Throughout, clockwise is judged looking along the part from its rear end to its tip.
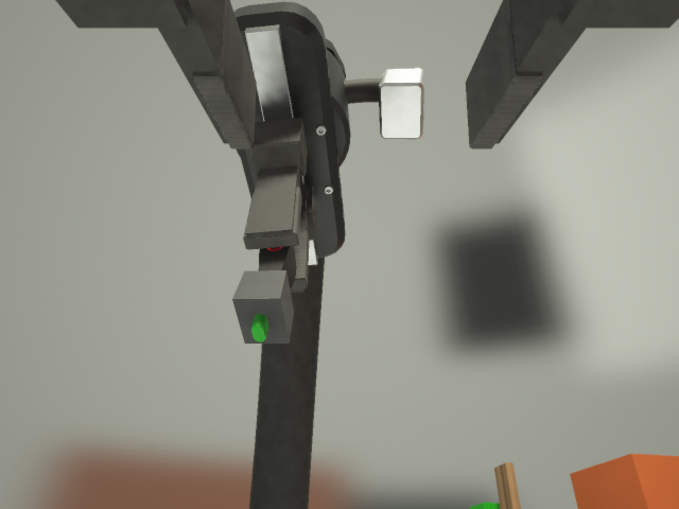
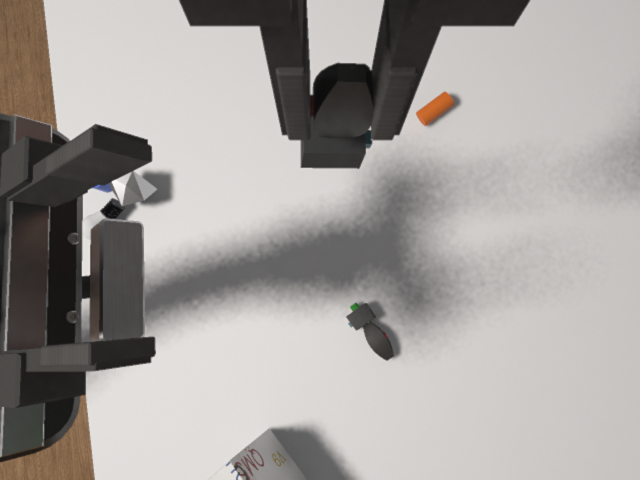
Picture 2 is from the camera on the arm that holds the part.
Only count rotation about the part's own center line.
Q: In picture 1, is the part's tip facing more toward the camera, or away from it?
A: toward

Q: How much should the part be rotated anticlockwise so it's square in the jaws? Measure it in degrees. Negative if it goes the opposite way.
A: -1

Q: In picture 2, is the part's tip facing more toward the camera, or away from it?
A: away

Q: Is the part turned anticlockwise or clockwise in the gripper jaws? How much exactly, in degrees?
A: anticlockwise, 1 degree
